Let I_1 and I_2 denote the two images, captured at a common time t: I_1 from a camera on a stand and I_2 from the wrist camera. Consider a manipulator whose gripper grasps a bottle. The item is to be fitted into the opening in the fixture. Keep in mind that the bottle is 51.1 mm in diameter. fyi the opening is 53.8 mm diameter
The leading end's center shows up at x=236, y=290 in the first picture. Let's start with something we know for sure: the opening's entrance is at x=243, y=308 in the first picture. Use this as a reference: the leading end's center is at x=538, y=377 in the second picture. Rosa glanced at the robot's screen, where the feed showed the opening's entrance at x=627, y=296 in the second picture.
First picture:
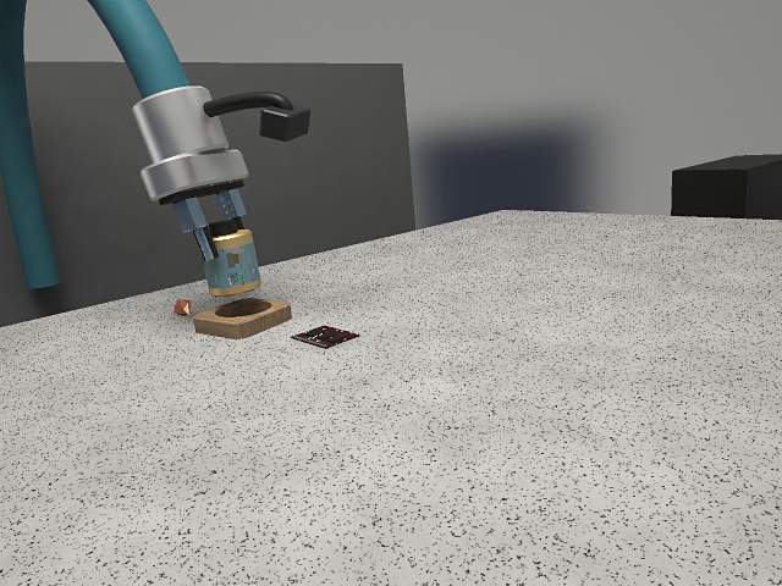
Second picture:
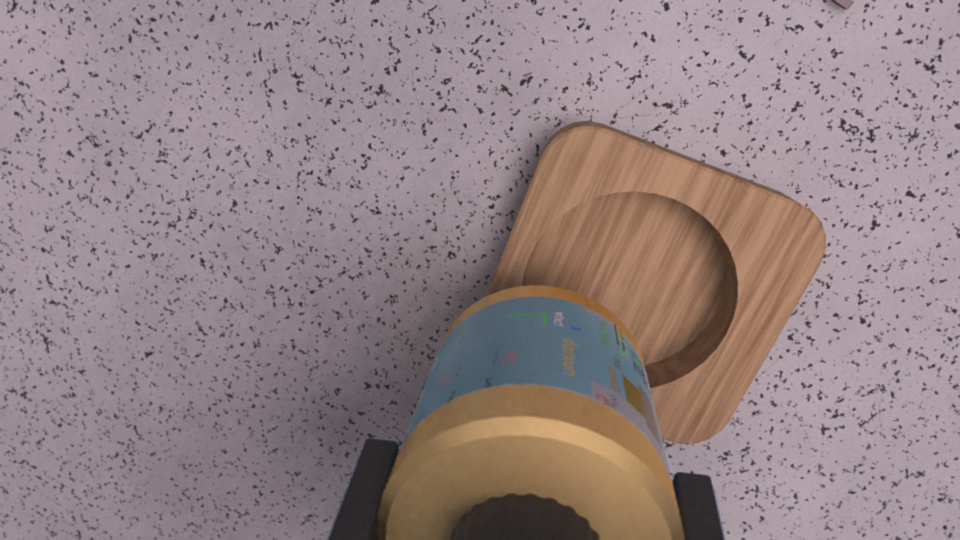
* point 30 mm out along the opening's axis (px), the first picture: x=239, y=278
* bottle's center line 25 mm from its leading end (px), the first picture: x=231, y=265
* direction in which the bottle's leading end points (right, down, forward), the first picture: [0.14, 0.96, 0.24]
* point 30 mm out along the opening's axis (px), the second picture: x=640, y=345
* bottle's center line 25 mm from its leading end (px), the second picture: x=534, y=438
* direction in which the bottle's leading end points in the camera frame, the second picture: [0.12, -0.36, 0.93]
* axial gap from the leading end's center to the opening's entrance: 13 mm
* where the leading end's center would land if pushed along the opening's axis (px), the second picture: x=540, y=354
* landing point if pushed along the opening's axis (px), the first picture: x=238, y=302

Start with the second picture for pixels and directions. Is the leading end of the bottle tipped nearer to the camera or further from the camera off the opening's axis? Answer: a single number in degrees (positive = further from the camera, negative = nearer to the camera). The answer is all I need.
-3

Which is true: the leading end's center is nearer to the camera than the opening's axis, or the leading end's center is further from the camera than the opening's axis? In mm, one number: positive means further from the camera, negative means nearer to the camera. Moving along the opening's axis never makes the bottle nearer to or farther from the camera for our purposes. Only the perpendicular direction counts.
15

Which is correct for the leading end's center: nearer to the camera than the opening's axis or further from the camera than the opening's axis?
further

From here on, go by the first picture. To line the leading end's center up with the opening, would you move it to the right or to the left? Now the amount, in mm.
4 mm right

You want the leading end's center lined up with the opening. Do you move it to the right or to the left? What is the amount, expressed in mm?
4 mm right
